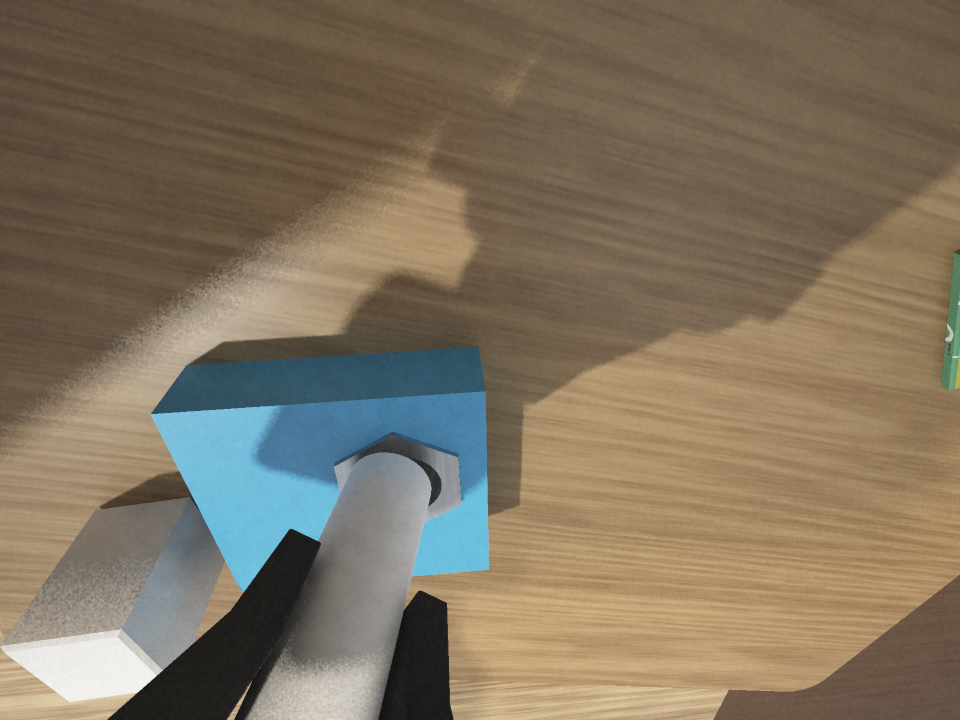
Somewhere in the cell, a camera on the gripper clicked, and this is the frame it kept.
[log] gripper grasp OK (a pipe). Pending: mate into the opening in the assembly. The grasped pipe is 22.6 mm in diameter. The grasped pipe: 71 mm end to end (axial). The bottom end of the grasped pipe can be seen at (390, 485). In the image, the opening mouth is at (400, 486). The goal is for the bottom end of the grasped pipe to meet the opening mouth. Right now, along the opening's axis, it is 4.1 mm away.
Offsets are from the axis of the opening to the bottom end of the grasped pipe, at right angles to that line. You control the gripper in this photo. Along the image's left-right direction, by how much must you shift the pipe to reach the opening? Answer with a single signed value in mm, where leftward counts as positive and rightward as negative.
-2.9 mm

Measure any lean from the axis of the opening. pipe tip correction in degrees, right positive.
-10

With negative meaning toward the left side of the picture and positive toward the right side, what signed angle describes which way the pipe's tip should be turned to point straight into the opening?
-10°

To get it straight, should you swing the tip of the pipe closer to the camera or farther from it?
closer

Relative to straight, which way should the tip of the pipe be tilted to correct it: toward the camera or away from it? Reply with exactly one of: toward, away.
toward

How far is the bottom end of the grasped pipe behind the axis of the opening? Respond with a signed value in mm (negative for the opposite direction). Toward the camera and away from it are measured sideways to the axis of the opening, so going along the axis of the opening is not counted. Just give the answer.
-4.8

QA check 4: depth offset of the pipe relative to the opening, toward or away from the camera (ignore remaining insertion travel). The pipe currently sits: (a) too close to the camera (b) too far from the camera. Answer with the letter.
a
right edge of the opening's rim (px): (441, 488)
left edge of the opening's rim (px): (358, 485)
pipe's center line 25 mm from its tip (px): (364, 561)
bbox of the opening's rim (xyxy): [358, 457, 441, 514]
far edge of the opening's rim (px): (398, 514)
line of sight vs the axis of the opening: 48°
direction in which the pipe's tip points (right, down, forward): [0.08, -0.45, 0.89]
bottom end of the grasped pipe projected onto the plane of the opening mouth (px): (391, 474)
